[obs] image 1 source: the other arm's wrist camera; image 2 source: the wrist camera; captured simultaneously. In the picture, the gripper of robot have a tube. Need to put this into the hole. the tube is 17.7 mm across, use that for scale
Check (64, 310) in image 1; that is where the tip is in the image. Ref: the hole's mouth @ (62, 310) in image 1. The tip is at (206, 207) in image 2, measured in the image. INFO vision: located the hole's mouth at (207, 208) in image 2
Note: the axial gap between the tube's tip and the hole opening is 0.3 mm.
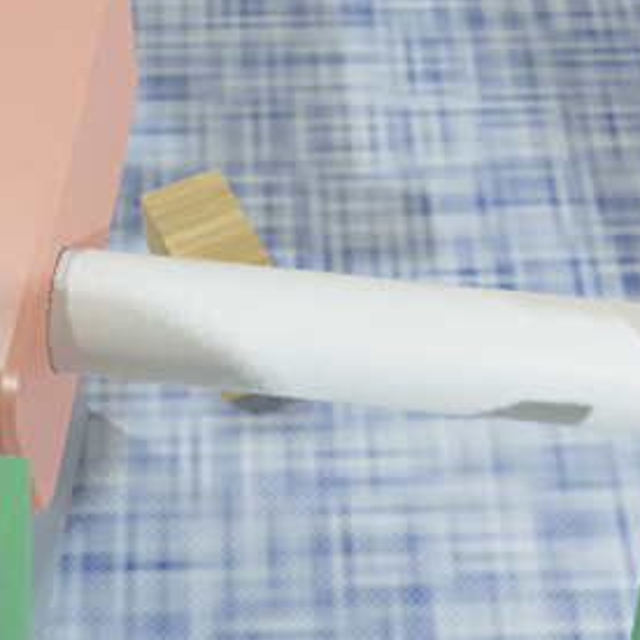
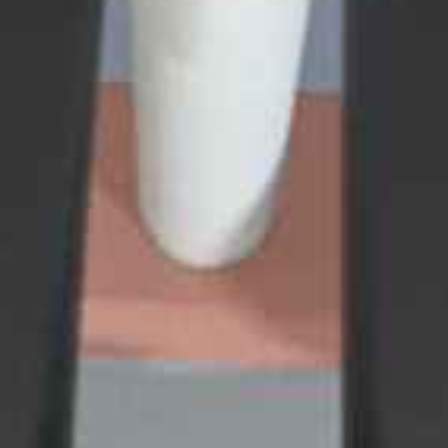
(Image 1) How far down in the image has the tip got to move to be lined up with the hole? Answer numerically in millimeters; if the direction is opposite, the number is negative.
+0.1
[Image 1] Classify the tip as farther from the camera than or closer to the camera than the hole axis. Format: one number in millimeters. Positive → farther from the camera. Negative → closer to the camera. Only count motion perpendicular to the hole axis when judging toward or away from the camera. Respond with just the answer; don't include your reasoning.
+0.1
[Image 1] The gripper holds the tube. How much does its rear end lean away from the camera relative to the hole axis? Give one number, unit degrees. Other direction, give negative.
-1
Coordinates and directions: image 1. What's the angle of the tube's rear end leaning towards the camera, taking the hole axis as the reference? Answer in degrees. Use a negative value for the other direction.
+1
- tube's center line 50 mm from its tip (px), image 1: (420, 346)
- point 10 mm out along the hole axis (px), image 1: (133, 317)
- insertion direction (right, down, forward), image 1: [-0.99, -0.10, 0.04]
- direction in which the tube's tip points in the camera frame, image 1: [-0.99, -0.10, 0.05]
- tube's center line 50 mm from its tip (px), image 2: (216, 40)
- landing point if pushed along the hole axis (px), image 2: (206, 208)
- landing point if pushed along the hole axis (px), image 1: (62, 309)
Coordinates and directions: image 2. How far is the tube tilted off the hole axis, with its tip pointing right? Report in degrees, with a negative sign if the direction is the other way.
-1
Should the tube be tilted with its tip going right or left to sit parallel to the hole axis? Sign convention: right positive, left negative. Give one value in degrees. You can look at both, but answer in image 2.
+1
